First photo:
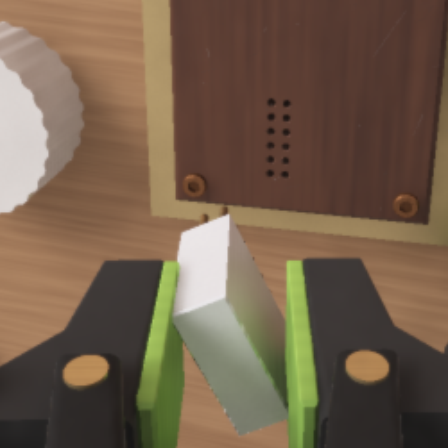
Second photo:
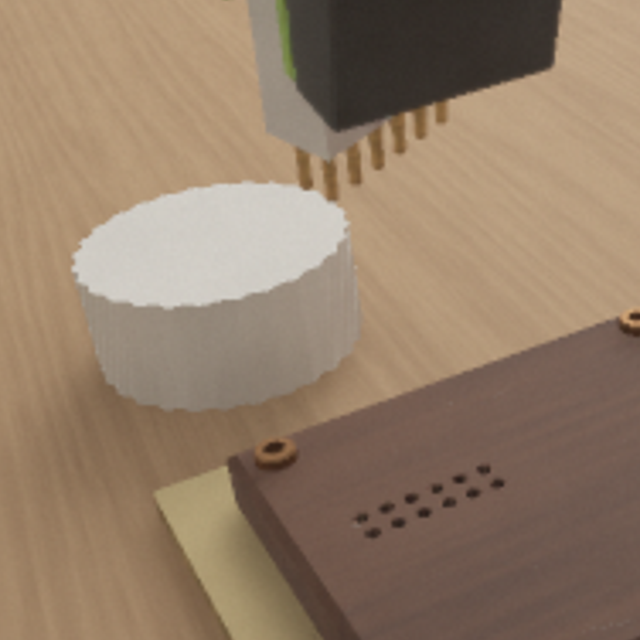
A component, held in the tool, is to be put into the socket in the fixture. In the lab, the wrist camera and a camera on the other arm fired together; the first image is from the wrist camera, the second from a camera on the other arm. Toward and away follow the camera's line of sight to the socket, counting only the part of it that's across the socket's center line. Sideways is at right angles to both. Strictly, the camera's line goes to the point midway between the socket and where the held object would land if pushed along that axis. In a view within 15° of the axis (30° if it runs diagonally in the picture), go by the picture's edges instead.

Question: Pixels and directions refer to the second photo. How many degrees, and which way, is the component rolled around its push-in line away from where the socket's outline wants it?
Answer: 24° counterclockwise.
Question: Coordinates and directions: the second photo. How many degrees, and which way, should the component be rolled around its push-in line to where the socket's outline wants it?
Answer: 24° clockwise.
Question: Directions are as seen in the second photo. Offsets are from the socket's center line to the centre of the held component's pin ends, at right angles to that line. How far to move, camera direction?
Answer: 1.8 mm away from the camera.
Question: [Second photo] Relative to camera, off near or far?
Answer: Near
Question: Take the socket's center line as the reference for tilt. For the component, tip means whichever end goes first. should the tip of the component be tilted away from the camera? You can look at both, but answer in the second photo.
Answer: no
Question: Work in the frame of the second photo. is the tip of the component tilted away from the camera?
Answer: yes
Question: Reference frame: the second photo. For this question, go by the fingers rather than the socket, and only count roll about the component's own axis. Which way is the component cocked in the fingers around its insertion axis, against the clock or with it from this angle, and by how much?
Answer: Against the clock, 24°
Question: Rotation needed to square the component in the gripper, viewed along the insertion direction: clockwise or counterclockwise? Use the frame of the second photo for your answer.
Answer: Clockwise
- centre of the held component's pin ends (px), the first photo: (236, 255)
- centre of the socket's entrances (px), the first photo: (278, 139)
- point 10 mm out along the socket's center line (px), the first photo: (270, 156)
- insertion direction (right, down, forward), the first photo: [0.17, -0.31, 0.93]
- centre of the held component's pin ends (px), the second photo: (376, 152)
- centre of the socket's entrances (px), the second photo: (430, 500)
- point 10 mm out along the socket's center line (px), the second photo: (421, 436)
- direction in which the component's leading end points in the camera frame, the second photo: [-0.01, 0.71, 0.70]
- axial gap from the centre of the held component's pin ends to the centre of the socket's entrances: 47.7 mm
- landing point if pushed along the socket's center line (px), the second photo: (422, 510)
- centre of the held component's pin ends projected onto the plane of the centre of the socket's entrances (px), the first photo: (283, 146)
